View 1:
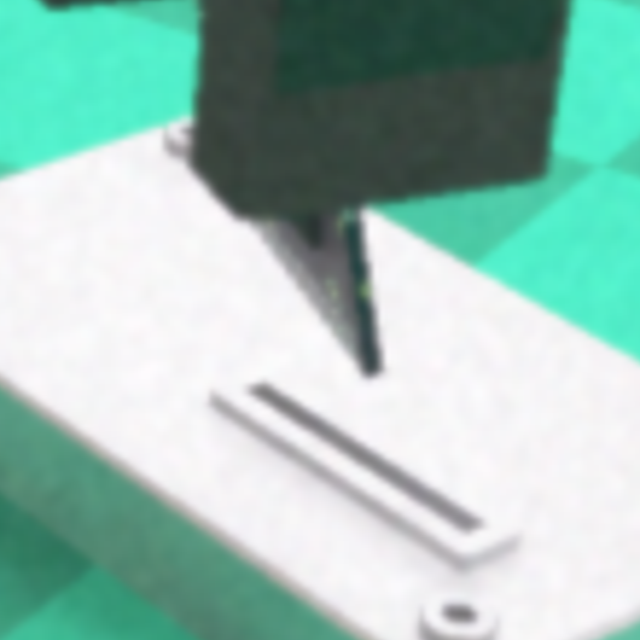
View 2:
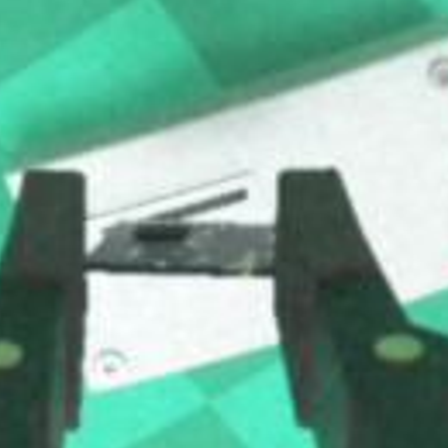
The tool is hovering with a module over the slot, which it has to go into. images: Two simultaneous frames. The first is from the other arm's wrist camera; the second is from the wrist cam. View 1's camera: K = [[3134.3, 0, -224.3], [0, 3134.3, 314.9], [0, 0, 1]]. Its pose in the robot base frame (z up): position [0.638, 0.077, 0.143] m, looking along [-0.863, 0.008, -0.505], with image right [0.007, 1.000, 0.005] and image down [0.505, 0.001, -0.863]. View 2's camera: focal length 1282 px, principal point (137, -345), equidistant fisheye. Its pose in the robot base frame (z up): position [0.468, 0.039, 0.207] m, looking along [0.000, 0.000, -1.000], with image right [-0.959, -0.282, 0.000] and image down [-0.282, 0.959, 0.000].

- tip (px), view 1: (305, 285)
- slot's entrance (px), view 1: (361, 454)
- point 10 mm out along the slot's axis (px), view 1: (374, 342)
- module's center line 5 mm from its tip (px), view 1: (297, 235)
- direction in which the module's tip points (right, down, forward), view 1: [0.23, 0.73, 0.65]
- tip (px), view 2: (197, 225)
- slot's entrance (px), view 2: (174, 214)
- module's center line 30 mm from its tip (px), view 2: (180, 262)
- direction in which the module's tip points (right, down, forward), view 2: [0.12, 0.28, 0.95]
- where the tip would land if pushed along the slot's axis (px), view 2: (193, 189)
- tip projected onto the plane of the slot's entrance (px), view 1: (288, 444)

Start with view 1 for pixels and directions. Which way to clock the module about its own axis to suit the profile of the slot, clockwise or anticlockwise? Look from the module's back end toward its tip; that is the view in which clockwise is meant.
anticlockwise

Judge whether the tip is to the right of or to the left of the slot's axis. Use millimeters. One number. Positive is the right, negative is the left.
-6

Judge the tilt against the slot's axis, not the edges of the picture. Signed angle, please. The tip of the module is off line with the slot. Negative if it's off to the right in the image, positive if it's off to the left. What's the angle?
-11°

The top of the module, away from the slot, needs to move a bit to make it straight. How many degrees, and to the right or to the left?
11° to the right

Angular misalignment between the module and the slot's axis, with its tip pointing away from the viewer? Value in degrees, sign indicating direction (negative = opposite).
14

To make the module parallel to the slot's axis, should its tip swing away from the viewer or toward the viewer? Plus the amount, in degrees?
toward, 14 degrees

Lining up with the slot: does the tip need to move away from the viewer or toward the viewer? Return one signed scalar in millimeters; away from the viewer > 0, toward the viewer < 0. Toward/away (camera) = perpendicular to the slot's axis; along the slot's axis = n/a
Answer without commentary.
0

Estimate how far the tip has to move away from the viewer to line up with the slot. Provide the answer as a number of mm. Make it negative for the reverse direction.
0
